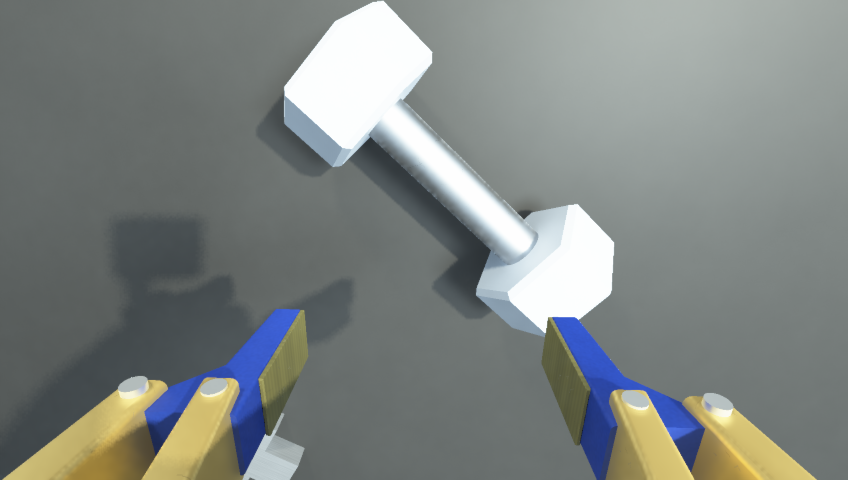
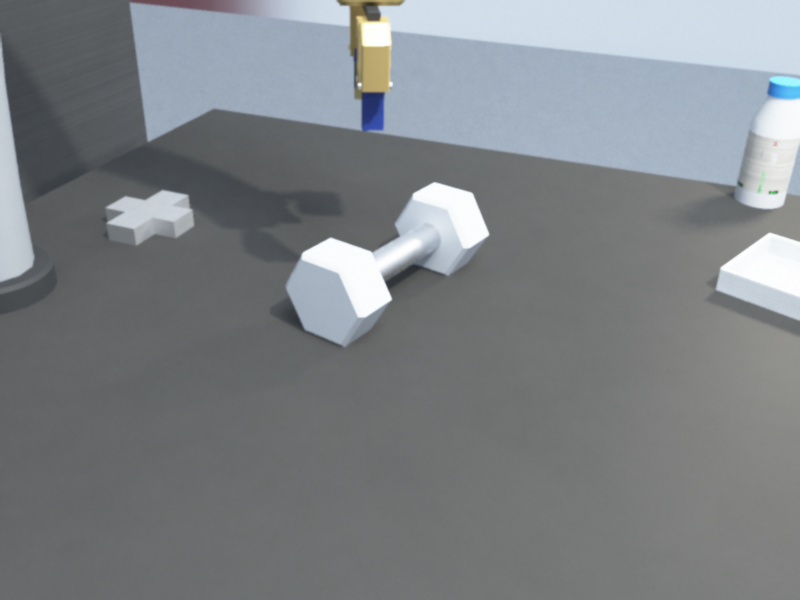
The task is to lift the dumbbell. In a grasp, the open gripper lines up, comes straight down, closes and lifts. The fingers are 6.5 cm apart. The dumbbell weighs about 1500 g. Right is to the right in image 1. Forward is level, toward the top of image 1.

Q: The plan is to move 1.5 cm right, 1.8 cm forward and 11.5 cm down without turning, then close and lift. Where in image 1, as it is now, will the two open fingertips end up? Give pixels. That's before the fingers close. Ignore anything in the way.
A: (394, 183) and (517, 186)

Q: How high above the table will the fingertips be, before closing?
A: 3.0 cm

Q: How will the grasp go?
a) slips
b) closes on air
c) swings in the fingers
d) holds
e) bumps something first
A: a
